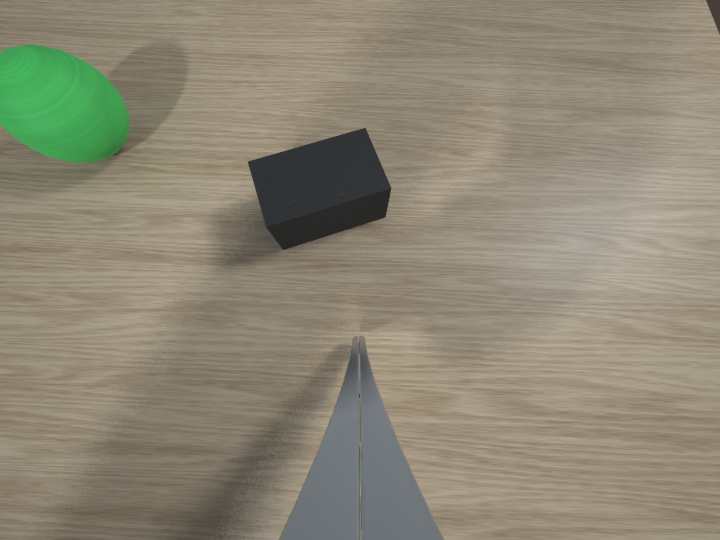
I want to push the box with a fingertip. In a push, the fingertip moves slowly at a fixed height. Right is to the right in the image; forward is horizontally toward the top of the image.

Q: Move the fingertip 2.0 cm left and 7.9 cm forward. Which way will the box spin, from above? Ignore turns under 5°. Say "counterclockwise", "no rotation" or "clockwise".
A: no rotation

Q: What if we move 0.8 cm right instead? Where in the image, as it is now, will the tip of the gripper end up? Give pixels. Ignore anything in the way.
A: [373, 339]

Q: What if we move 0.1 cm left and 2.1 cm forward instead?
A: [357, 299]
